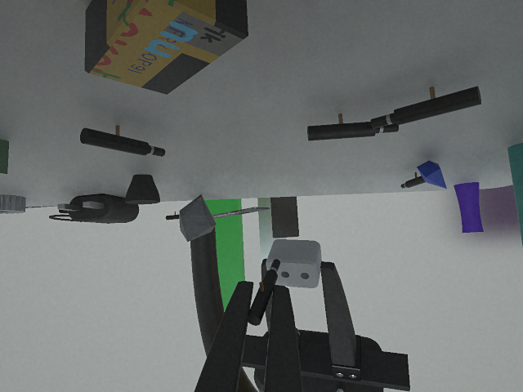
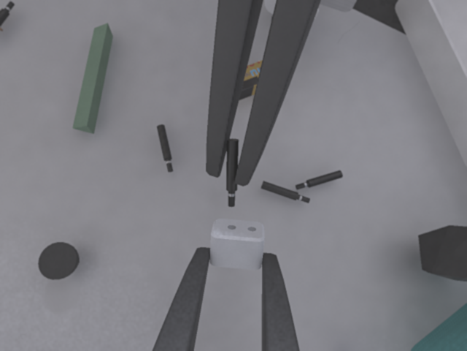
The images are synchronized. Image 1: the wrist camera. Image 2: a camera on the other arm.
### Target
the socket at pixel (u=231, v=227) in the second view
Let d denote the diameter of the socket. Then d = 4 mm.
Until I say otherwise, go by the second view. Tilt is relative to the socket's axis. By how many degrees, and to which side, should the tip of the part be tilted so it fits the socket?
2° to the left
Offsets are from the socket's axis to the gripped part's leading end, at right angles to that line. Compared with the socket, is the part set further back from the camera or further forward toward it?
Further back
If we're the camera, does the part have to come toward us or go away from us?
toward us
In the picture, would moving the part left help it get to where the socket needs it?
No
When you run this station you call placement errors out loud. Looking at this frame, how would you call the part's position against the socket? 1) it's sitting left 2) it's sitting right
1
